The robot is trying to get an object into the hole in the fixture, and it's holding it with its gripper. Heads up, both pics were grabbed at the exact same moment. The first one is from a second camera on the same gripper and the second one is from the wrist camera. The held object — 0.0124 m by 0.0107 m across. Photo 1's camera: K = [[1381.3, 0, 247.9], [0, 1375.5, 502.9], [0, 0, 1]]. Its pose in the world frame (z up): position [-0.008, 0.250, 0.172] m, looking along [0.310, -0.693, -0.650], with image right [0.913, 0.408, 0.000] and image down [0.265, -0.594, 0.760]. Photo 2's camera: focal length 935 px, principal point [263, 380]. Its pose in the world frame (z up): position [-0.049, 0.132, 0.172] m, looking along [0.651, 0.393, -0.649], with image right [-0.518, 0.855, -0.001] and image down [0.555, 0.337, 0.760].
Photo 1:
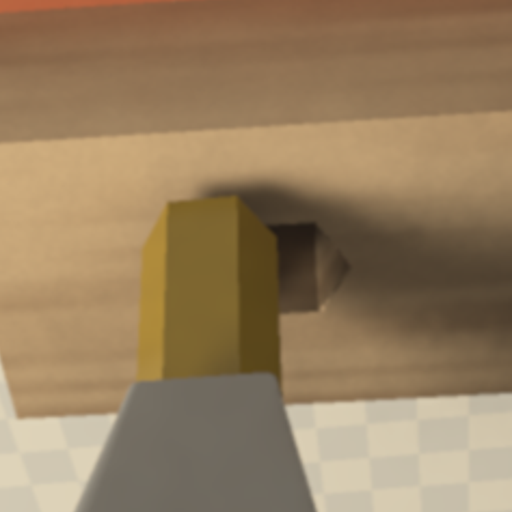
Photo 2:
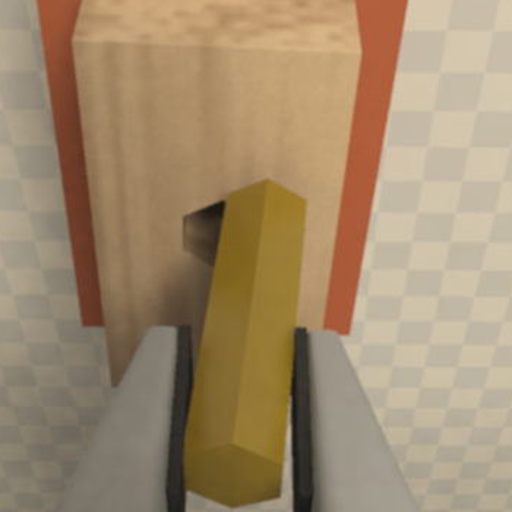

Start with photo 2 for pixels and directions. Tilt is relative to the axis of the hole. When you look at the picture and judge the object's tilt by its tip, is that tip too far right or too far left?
The tip is too far right.
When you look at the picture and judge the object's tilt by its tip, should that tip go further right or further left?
The tip should go further left.
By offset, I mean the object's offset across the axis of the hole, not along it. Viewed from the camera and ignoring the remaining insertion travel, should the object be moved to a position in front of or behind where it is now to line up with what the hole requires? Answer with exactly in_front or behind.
behind
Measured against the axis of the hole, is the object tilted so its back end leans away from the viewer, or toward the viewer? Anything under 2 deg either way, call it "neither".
neither
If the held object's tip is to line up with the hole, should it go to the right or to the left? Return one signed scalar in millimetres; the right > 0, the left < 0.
-6
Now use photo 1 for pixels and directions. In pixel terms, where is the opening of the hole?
[283, 271]
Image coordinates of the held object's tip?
[209, 242]
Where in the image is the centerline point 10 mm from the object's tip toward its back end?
[208, 323]
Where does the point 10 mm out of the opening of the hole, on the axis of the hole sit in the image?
[285, 342]
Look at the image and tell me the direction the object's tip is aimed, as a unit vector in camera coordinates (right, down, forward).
[-0.01, -0.81, 0.58]
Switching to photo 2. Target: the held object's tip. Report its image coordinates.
[266, 214]
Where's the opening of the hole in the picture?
[221, 236]
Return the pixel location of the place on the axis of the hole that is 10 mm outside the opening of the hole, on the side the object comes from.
[219, 284]
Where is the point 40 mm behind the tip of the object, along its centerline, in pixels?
[235, 452]
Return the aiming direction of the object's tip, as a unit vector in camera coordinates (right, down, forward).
[0.09, -0.76, 0.64]
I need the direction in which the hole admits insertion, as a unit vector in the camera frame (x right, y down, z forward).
[0.00, -0.76, 0.65]
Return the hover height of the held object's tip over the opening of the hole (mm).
3 mm
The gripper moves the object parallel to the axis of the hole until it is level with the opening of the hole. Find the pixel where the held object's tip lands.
[266, 202]
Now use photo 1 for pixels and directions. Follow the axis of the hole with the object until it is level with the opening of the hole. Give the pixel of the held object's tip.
[209, 224]
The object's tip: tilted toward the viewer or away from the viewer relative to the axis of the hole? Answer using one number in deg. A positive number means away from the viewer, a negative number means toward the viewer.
-5
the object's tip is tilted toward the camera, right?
yes
